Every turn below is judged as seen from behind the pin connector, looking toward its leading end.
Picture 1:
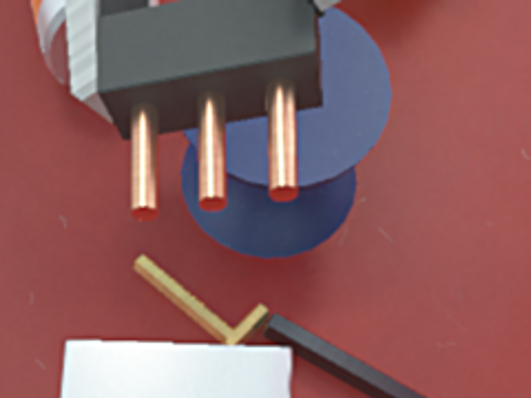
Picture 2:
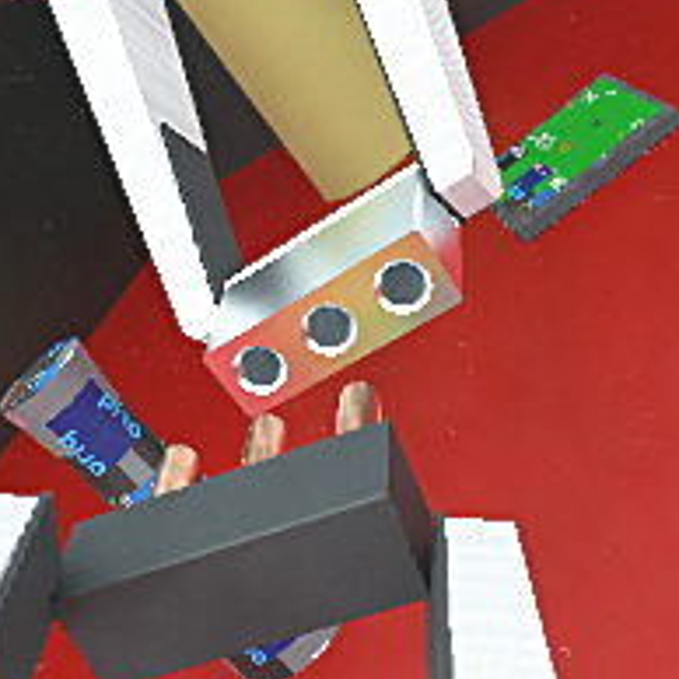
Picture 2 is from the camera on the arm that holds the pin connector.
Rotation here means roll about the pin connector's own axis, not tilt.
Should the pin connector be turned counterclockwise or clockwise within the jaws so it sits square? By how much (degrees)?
clockwise, 24 degrees

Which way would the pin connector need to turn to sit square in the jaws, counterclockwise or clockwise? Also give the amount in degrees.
clockwise, 24 degrees
